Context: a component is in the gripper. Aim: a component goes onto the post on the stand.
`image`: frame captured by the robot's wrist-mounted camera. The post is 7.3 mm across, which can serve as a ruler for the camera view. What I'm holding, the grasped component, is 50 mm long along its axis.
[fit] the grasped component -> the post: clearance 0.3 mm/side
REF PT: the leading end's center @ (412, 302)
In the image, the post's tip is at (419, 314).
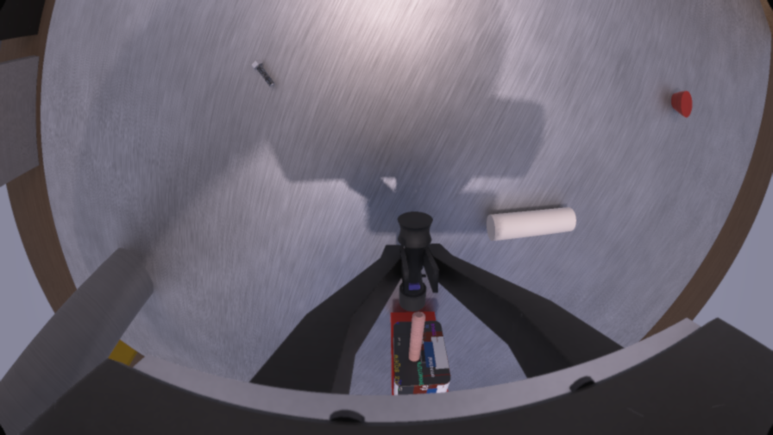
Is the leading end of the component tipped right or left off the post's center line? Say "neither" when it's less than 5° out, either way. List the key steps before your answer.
Leading end at (412, 302)
50 mm back along its center line: (415, 219)
If it were straight, that would be at (417, 219)
The difference has a component of 2.4 px left
At about 2.3 px/mm, that's 2.4 / 2.3 = 1.0 mm
Its rear end leans asin(1.0 / 50) = 1° that way, so its leading end points right
Answer: neither
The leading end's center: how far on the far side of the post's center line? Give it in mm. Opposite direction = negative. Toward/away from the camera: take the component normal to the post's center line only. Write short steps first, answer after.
Leading end at (412, 302), post at (419, 314)
Gap along the axis ≈ 9.0 mm
Pushed straight on, it lands at (411, 313)
Its miss has a component of 0.6 px away from the camera
Scale that way ≈ 1.3 px/mm
Offset = 0.6 / 1.3 = 0.5 mm
Answer: 0.5
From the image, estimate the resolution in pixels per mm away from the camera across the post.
1.3
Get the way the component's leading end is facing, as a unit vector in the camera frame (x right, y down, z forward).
[0.03, 0.89, 0.46]
